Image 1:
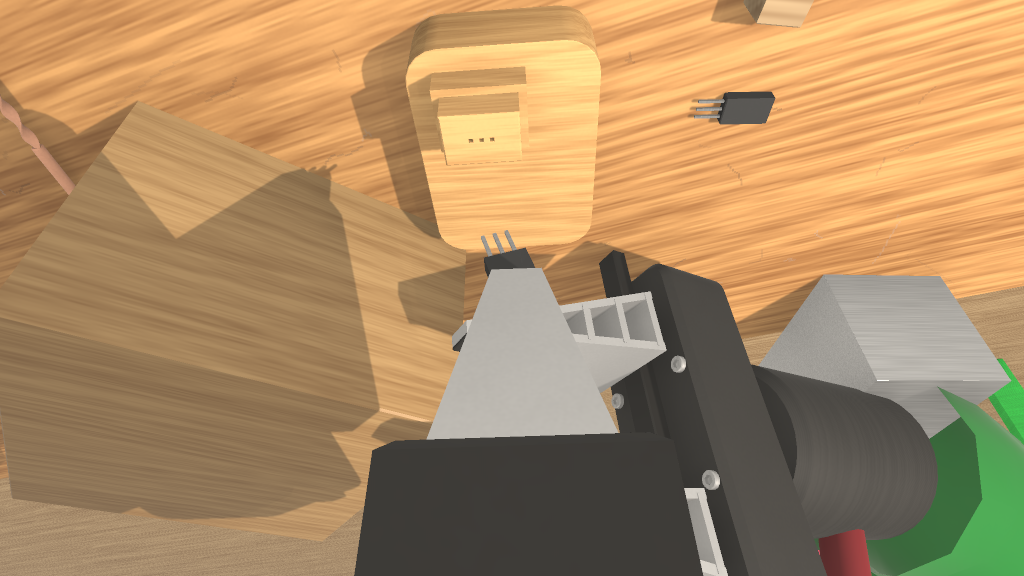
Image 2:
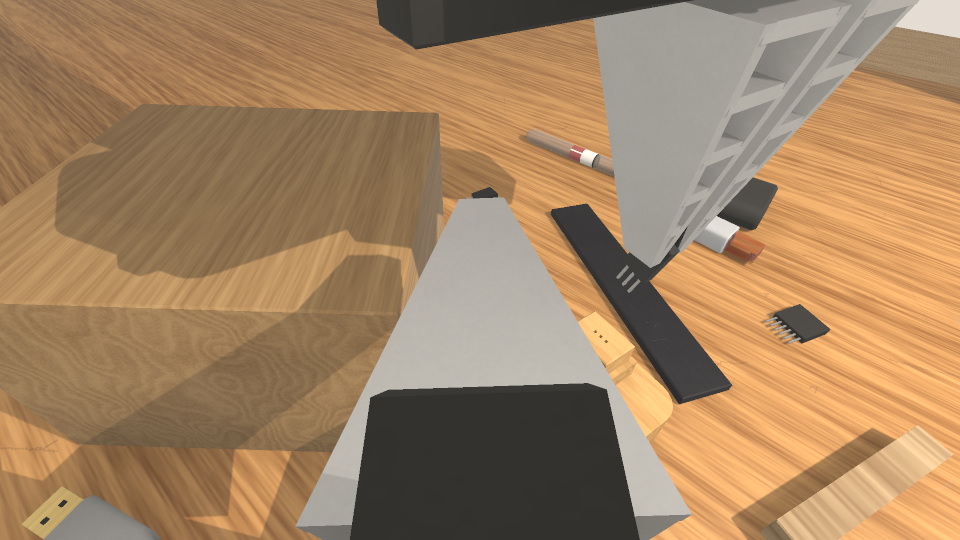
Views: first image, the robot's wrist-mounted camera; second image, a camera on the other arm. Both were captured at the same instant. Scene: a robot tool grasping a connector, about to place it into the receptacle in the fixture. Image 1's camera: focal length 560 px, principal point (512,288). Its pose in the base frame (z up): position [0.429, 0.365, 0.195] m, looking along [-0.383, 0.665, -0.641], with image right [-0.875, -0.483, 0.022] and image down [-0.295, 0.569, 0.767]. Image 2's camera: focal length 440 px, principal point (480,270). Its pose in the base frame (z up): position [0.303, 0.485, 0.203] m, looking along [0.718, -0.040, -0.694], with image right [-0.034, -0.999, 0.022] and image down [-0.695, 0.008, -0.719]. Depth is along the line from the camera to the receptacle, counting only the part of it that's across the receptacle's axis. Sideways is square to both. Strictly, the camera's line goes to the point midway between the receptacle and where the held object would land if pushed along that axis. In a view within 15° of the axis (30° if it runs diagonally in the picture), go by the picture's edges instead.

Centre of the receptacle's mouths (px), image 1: (481,140)
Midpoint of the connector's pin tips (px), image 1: (494,234)
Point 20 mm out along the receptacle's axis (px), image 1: (480,196)
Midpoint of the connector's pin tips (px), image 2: (623,284)
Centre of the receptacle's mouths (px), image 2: (600,336)
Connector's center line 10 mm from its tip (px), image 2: (640,265)
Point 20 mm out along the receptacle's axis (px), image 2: (614,296)
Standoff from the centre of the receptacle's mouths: 29.5 mm
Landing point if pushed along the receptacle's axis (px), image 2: (601,345)
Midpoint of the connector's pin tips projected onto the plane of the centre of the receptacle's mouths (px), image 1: (494,148)
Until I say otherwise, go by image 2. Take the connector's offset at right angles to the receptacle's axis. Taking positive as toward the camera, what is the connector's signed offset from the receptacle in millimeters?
+3.6 mm
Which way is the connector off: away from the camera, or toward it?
toward
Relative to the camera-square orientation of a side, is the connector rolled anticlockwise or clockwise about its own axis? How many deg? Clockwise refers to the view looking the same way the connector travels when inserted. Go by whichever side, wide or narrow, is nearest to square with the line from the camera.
Clockwise, 16°
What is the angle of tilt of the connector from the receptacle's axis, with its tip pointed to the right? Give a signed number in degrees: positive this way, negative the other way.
-15
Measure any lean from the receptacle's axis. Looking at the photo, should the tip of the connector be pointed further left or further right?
It should be pointed further right.
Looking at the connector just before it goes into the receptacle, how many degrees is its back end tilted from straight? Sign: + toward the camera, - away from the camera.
+6°
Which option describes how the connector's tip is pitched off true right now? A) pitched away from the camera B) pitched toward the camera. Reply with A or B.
A
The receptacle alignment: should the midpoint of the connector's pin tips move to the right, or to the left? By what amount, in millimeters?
Left, 1.3 mm
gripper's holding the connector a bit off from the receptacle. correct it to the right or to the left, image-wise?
to the left
